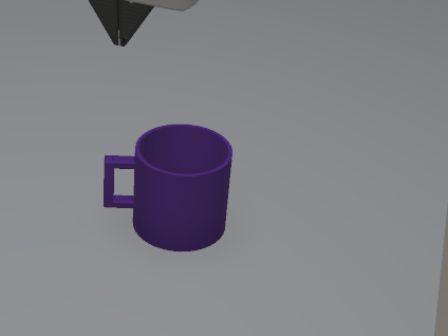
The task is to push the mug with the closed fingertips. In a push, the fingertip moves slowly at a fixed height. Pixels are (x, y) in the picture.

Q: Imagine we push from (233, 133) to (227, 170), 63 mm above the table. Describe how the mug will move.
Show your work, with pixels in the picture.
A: In the picture, it goes mostly down.
The center of mass is at (174, 193). Projected to the push's height, it's at (176, 167).
The push's line passes right of the center of mass.
Pushing down, right of the center of mass, turns it clockwise.
Answer: It slides, and turns clockwise by about 25° (seen from above).
